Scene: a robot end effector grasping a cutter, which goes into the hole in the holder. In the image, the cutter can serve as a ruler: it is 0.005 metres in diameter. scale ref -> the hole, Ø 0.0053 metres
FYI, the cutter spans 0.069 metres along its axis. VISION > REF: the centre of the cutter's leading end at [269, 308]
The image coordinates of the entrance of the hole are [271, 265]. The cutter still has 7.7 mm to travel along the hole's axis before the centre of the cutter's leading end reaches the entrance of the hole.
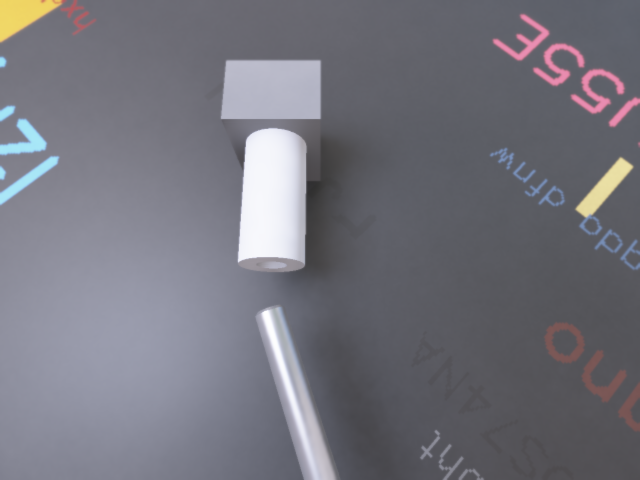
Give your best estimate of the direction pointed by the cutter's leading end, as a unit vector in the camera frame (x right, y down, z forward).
[-0.33, -0.91, 0.26]
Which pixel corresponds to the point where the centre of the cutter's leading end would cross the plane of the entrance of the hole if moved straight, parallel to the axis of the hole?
[271, 263]
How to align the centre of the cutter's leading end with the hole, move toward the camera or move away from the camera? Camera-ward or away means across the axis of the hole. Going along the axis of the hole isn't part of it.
Away
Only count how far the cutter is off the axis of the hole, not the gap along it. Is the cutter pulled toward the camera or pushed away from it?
pulled
